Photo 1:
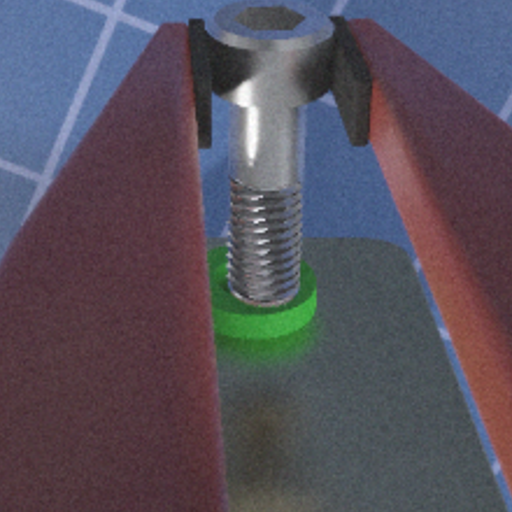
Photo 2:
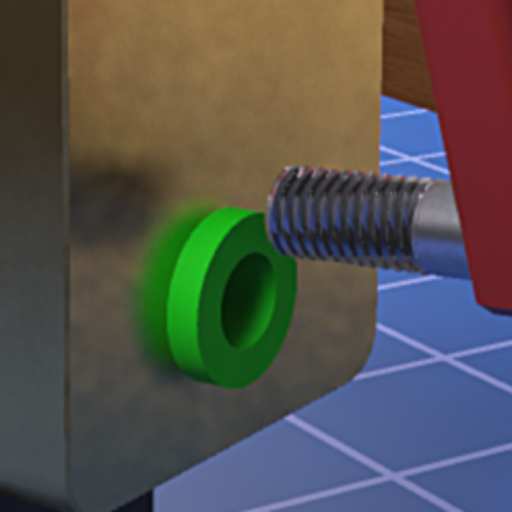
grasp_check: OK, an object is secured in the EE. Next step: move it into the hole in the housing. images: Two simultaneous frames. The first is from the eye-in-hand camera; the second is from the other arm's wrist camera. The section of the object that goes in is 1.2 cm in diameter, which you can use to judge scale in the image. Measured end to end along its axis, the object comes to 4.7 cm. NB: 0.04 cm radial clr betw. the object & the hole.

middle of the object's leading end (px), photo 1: (263, 286)
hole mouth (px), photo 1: (250, 277)
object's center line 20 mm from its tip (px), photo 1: (265, 179)
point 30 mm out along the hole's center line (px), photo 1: (252, 122)
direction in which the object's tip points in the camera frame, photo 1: [0.03, 0.92, 0.38]
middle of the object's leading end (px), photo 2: (289, 210)
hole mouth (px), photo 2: (248, 300)
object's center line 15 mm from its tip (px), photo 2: (390, 222)
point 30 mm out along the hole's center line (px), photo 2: (449, 344)
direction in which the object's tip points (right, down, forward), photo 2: [-0.84, -0.04, 0.54]
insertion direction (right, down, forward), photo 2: [-0.84, -0.10, 0.53]
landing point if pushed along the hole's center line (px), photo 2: (244, 201)
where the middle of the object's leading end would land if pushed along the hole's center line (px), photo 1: (262, 322)
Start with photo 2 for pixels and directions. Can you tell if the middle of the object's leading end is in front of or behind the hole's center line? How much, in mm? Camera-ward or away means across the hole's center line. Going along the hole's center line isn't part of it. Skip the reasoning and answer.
5.8 mm in front
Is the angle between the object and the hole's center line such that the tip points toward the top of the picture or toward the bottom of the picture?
down
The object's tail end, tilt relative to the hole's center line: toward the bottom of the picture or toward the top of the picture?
up
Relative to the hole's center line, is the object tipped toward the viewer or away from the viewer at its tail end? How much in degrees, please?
1° toward
